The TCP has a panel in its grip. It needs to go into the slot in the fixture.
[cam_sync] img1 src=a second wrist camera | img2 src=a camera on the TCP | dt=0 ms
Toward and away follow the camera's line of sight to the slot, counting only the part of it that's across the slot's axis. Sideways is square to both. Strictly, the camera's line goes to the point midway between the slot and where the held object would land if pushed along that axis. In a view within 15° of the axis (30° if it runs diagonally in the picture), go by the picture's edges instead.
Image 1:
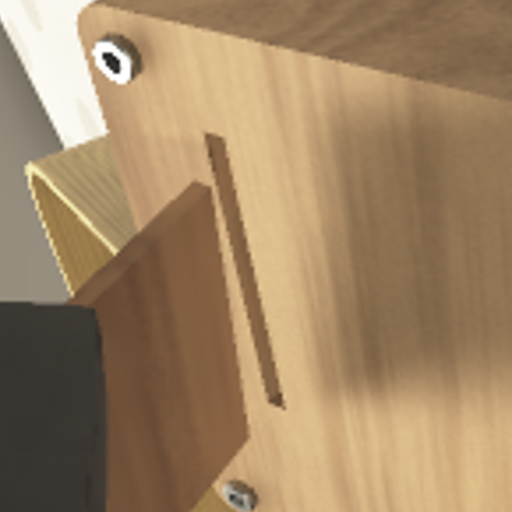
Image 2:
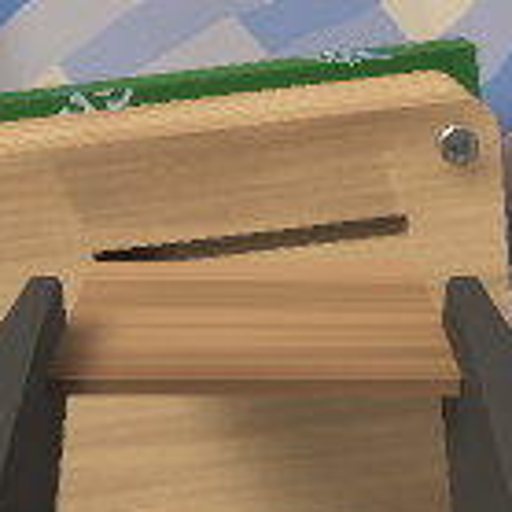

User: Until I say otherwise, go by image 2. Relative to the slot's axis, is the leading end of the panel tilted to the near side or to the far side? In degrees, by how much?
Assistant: near side, 1°

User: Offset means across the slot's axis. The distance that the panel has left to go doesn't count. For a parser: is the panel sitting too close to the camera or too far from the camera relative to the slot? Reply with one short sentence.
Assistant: It is too far from the camera.

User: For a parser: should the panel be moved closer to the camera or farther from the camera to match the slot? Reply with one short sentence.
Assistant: It should be moved closer to the camera.

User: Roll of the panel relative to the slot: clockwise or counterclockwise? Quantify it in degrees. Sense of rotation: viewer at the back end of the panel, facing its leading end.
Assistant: clockwise, 7°

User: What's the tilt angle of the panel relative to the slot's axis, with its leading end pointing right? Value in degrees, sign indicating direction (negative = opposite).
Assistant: 2

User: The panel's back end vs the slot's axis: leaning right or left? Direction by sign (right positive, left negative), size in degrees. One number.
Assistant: -2
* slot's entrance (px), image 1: [248, 283]
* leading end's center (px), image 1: [225, 321]
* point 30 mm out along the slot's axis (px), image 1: [63, 469]
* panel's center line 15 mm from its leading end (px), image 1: [138, 417]
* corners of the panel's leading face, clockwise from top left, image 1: [194, 179], [212, 185], [251, 436], [236, 430]
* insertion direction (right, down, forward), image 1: [0.45, -0.58, 0.68]
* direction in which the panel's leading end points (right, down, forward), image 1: [0.43, -0.61, 0.67]
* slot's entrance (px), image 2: [250, 243]
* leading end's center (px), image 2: [254, 269]
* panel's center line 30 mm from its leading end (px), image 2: [254, 362]
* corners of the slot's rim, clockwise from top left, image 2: [92, 252], [407, 214], [409, 233], [95, 271]
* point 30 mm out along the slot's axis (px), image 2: [258, 321]
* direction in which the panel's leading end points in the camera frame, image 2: [0.00, -0.26, 0.97]
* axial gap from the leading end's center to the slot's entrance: 6 mm
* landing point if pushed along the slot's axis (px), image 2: [252, 254]
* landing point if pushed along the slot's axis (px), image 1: [259, 286]

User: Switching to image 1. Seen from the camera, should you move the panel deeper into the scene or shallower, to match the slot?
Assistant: Deeper

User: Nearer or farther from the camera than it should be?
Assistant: nearer
